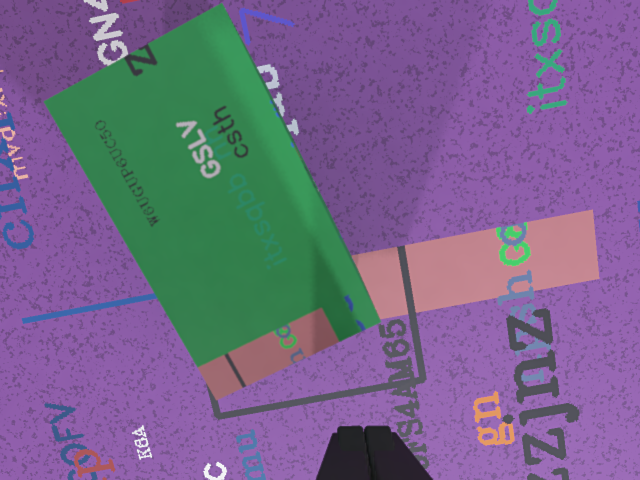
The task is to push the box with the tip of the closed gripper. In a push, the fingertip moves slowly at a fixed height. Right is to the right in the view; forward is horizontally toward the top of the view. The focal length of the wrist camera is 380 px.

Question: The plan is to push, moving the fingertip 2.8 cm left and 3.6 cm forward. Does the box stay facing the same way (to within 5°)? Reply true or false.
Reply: false

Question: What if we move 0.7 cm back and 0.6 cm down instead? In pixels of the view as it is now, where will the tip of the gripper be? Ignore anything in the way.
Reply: [360, 447]
